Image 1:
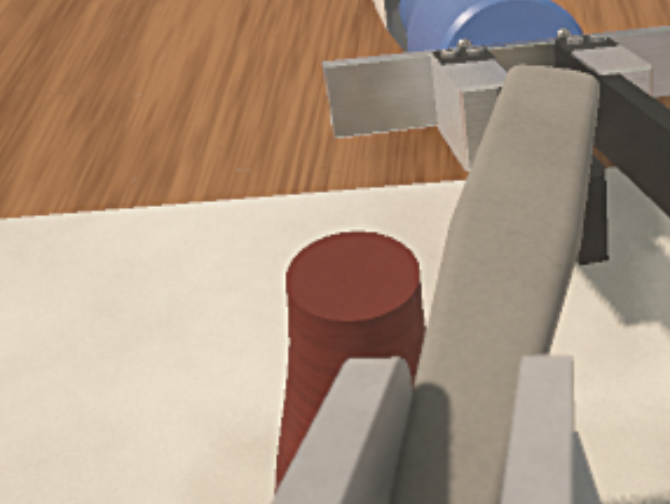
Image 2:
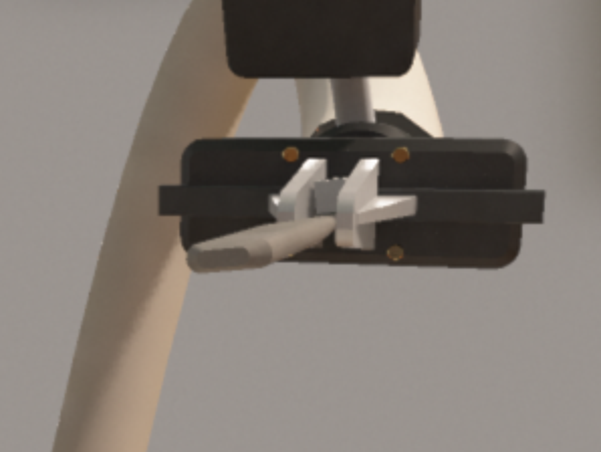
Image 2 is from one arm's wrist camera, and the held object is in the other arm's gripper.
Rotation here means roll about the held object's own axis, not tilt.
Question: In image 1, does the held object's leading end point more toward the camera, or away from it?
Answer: away
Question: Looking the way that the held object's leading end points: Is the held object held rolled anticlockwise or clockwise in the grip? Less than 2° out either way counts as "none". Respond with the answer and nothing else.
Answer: clockwise
